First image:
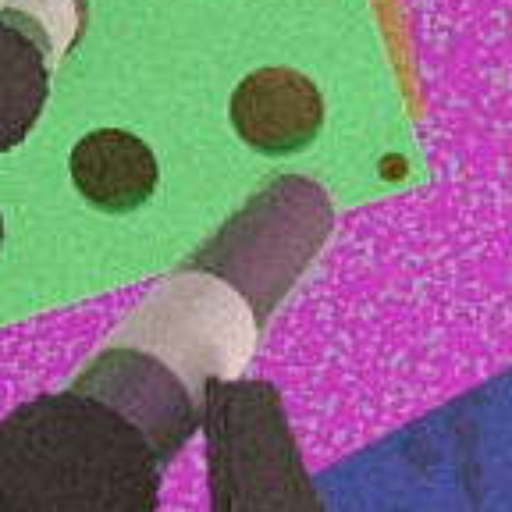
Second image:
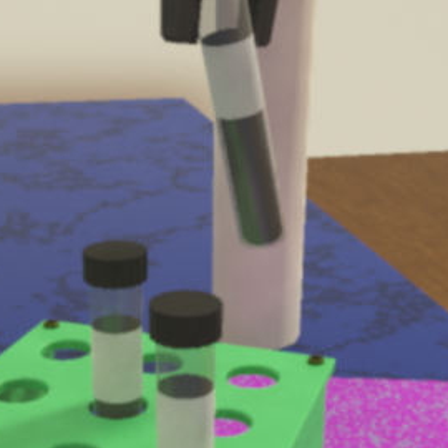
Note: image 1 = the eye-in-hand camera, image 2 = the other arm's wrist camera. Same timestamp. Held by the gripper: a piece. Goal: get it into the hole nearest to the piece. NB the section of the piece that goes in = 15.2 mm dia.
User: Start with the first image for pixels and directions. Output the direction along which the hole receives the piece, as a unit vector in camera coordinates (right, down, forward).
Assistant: [0.12, -0.46, 0.88]
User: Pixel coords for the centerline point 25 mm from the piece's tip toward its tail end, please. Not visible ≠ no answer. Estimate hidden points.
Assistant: (246, 269)
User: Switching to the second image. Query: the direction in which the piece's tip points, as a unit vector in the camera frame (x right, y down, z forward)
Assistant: [0.18, 0.87, 0.47]
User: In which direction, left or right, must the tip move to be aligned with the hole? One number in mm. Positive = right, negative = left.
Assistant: -2.7
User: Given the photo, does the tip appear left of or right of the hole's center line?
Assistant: Right
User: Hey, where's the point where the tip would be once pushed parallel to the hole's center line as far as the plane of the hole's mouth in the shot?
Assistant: (260, 371)
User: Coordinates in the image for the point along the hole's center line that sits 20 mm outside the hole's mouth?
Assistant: (253, 319)
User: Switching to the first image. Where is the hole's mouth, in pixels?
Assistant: (275, 113)
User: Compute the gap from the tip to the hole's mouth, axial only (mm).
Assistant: 46.2
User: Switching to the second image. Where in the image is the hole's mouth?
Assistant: (251, 375)
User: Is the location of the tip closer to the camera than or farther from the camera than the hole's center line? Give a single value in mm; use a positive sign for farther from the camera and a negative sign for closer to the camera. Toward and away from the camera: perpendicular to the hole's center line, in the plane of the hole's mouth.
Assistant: 3.7
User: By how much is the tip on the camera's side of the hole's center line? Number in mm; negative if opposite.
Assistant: -3.7
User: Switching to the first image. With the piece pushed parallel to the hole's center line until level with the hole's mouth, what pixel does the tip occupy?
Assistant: (300, 113)
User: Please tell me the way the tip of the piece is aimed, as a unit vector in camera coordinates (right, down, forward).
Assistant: [0.38, -0.40, 0.83]
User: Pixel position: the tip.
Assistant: (296, 209)
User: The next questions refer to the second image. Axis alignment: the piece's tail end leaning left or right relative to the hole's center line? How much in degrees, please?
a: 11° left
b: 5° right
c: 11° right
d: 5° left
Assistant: a
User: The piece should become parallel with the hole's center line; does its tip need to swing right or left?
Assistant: Left
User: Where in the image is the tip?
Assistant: (263, 238)
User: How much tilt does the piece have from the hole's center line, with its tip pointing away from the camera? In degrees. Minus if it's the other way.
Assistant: 11
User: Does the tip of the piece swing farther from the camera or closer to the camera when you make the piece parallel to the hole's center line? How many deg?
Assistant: 11° closer
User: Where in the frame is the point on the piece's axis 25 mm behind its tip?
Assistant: (250, 167)
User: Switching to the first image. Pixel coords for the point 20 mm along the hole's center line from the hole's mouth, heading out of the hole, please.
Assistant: (271, 150)
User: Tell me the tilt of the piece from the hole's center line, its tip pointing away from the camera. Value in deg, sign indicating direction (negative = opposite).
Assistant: 1
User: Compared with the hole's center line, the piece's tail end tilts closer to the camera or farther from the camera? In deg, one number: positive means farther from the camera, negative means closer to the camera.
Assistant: -1
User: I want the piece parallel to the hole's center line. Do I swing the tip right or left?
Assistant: Left
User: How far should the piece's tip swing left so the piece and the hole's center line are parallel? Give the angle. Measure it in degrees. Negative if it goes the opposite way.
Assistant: 15
